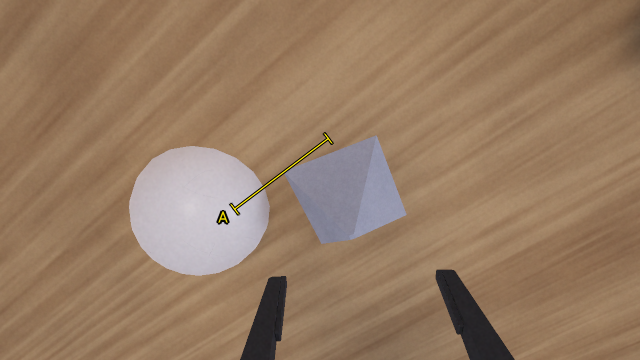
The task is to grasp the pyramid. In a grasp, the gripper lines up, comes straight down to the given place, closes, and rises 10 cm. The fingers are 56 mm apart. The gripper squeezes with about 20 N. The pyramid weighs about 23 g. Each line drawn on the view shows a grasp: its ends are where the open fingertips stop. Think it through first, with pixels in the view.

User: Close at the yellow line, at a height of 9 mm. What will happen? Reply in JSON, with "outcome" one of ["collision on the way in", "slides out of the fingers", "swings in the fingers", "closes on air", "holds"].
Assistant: Open fingertips: [234, 209] and [328, 138]
Way in: a finger hits the dome at [213, 240].
Answer: {"outcome": "collision on the way in"}
